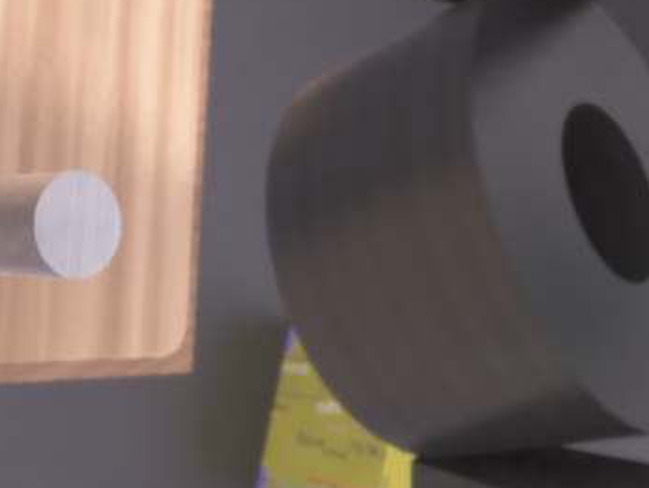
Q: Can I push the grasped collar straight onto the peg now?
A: No. Swing the grasped collar's tail end 15° toward the bottom of the picture and 4° away from the viewer, pivoting on its leading end. Move the grasped collar 2.7 mm toward the top of the picture. Then push it straight on.
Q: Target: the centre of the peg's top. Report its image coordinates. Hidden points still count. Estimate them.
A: (79, 224)
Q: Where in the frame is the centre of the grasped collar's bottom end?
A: (408, 255)
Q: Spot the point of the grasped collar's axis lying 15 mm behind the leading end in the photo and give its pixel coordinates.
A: (561, 207)
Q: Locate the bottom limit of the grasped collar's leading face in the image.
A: (451, 456)
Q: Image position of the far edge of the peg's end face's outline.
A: (120, 225)
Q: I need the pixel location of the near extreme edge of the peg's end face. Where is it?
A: (34, 223)
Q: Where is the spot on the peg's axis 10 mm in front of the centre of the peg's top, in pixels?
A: (133, 224)
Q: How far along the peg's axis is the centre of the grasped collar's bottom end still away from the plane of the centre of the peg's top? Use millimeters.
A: 46.8 mm
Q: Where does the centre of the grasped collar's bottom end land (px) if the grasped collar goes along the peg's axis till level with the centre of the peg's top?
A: (80, 247)
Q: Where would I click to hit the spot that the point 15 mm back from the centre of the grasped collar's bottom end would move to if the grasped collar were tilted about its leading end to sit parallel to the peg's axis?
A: (574, 259)
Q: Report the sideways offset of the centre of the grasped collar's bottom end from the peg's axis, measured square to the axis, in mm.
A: 2.7 mm
